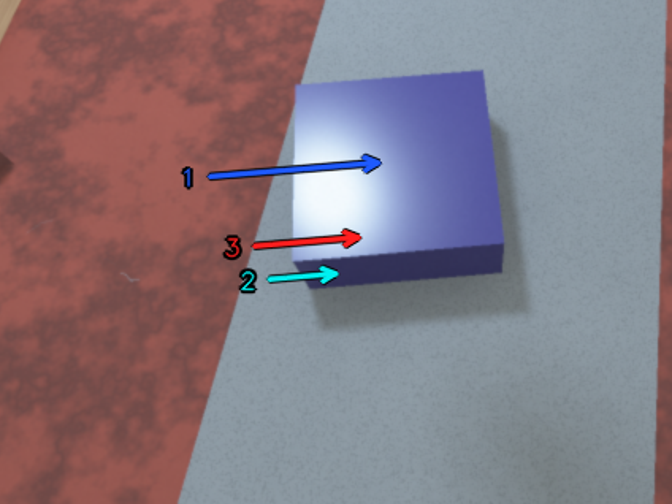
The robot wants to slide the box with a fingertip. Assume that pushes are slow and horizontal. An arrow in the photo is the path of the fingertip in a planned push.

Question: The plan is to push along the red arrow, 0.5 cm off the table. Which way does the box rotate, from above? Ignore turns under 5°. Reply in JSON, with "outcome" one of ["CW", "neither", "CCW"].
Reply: {"outcome": "CCW"}
